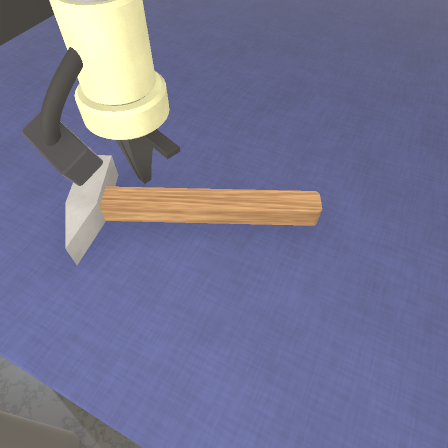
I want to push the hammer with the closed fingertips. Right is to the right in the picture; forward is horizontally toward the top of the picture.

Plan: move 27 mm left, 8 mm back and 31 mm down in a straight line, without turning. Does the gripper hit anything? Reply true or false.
true
